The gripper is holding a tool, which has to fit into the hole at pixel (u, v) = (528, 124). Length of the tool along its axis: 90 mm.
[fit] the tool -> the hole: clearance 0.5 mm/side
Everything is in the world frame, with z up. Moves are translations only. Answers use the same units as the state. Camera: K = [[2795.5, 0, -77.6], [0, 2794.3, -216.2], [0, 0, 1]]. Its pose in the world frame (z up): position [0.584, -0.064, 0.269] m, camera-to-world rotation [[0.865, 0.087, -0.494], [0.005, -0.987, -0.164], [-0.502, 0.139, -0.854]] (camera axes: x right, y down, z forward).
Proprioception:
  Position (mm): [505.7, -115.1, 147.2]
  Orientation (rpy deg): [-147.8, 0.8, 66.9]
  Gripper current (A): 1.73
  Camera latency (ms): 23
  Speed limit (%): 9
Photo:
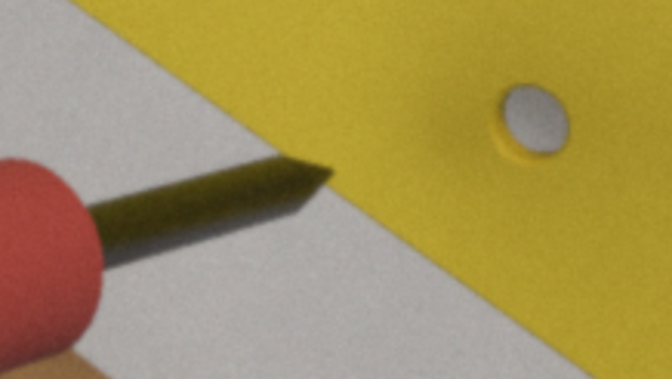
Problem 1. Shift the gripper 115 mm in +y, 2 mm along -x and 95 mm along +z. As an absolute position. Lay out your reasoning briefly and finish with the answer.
Now at [505.7, -115.1, 147.2]
Move by [-2.0, 115.0, 95.0]
x: 505.7 - 2.0 = 503.7
y: -115.1 + 115.0 = -0.1
z: 147.2 + 95.0 = 242.2
So: [503.7, -0.1, 242.2]
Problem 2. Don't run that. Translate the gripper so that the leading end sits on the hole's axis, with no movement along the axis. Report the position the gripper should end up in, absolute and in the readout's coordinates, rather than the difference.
[516.1, -112.7, 147.2]
